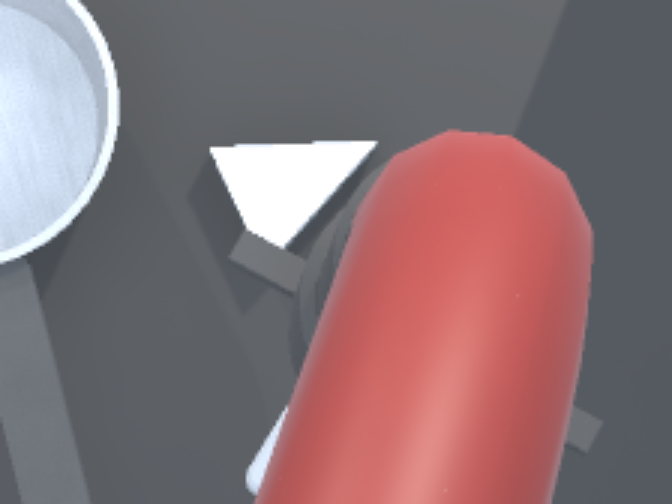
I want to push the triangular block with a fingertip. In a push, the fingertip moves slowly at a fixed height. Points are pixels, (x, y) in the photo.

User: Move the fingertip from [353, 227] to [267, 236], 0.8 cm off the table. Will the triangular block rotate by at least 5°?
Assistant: Yes
